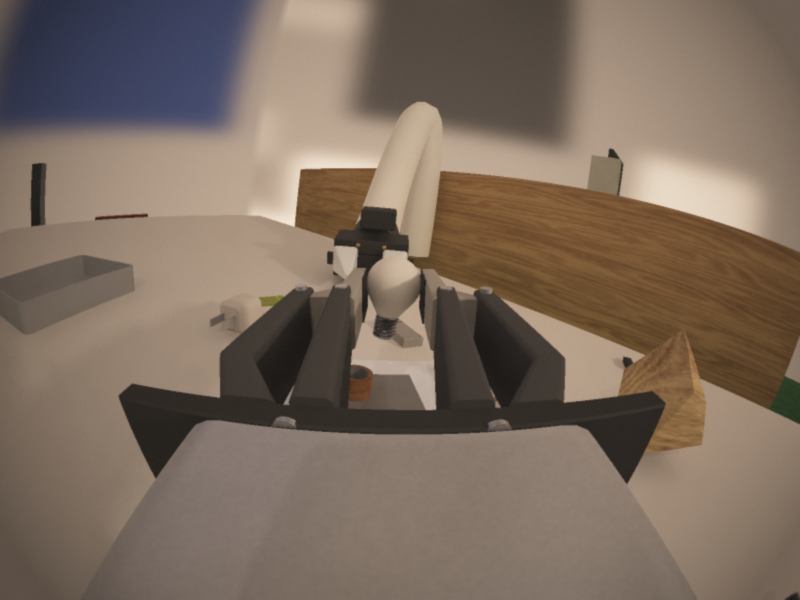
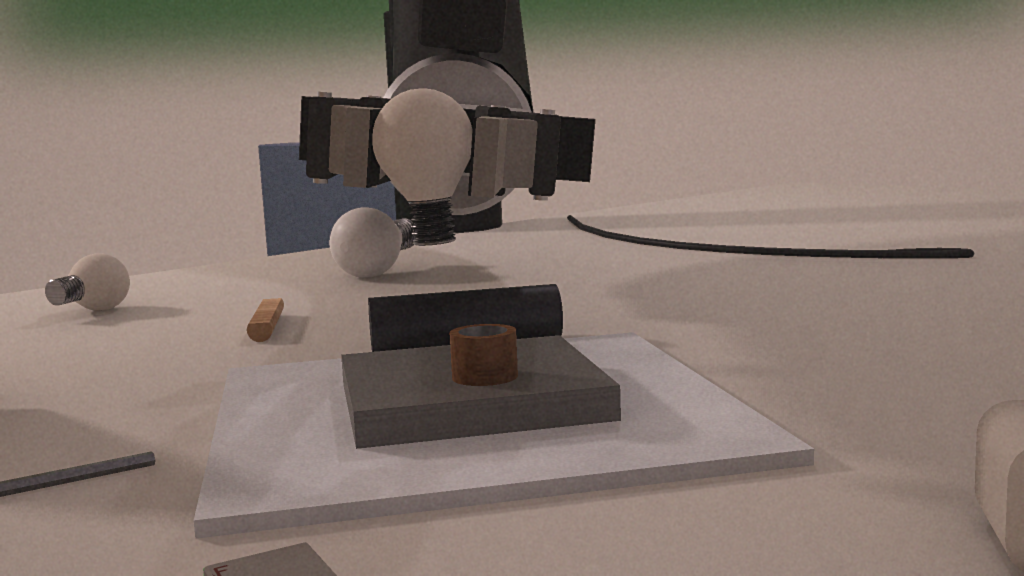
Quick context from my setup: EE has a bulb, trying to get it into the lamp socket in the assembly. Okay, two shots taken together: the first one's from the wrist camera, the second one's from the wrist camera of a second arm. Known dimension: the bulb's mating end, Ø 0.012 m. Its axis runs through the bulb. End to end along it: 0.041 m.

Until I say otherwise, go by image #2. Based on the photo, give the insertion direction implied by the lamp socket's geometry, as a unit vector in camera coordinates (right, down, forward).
[0.04, 0.98, 0.17]
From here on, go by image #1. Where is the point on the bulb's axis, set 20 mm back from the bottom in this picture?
(390, 298)
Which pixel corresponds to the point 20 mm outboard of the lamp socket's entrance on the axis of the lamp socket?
(360, 339)
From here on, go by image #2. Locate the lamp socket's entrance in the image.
(482, 330)
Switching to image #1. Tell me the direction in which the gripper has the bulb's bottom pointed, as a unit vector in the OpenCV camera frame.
[-0.20, 0.94, 0.29]
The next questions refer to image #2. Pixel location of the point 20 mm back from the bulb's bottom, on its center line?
(426, 168)
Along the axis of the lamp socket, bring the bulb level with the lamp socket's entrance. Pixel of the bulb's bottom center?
(439, 331)
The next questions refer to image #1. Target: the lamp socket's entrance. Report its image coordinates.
(356, 372)
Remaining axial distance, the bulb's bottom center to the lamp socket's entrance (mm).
24.6 mm
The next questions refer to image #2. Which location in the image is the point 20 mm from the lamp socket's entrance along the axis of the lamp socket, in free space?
(479, 258)
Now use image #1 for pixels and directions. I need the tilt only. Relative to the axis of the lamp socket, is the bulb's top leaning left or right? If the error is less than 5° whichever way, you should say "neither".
neither
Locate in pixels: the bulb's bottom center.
(383, 335)
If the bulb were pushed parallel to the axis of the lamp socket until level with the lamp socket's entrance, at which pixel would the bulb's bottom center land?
(377, 376)
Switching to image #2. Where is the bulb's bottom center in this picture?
(434, 242)
